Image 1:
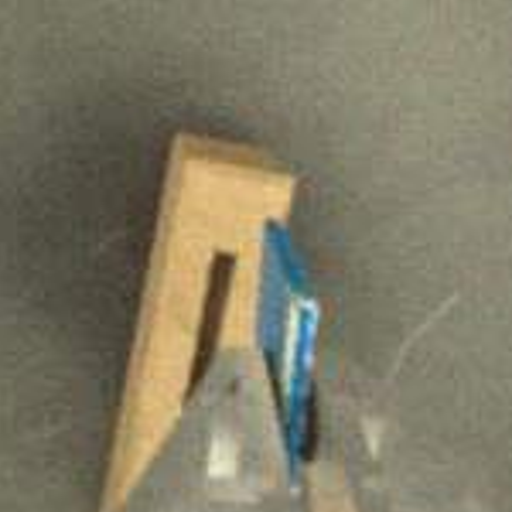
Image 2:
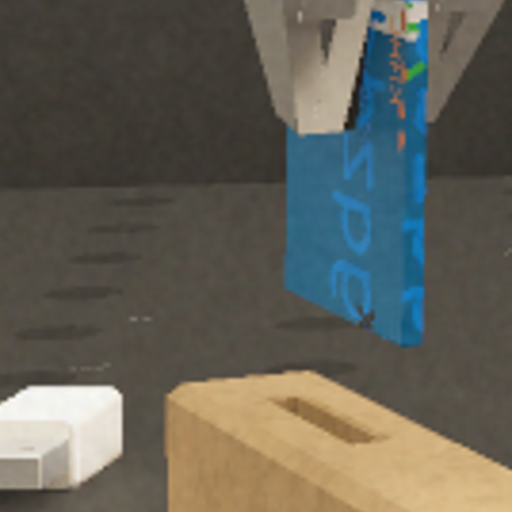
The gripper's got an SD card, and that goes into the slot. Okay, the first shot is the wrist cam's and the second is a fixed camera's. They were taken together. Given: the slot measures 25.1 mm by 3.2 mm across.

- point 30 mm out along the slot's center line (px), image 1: [226, 414]

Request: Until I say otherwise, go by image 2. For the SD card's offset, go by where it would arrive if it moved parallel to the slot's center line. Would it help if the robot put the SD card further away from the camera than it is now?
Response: No

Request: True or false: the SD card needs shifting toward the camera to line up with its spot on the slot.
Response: True
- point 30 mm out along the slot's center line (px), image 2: [318, 90]

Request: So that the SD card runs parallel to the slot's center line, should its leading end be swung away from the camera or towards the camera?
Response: towards
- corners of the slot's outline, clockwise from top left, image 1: [214, 250], [237, 254], [201, 422], [179, 419]
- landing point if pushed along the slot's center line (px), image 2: [353, 396]
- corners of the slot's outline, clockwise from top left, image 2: [264, 396], [298, 392], [388, 439], [352, 443]
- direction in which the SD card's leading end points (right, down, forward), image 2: [-0.05, 0.99, 0.16]
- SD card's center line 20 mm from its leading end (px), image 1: [281, 366]

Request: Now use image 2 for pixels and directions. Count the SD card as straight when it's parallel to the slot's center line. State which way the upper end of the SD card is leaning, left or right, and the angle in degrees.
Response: Right, 2 degrees
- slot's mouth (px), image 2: [324, 417]

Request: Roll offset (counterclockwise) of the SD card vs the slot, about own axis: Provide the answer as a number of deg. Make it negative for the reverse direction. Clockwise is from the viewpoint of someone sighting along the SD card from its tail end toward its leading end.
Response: 8

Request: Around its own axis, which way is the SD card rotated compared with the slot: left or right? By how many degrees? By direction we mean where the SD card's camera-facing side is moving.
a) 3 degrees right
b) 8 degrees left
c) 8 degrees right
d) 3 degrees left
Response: c
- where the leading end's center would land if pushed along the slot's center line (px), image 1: [257, 291]
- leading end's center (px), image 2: [351, 317]
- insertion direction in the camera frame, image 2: [0.00, 1.00, 0.07]
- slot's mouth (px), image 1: [207, 338]
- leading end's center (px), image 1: [264, 305]
